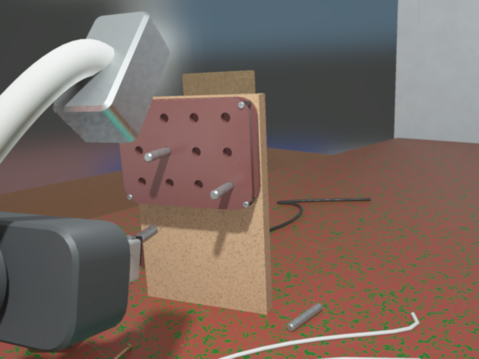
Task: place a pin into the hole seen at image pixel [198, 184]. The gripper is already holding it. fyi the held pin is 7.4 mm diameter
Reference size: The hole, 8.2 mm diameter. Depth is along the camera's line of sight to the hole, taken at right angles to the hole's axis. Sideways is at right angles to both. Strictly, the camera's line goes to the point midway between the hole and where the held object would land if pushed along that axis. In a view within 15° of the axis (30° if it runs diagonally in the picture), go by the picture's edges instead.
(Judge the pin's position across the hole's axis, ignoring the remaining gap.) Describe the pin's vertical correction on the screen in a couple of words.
Move it up
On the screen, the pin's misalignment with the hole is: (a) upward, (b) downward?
(b) downward
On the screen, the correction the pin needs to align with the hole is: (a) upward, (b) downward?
(a) upward
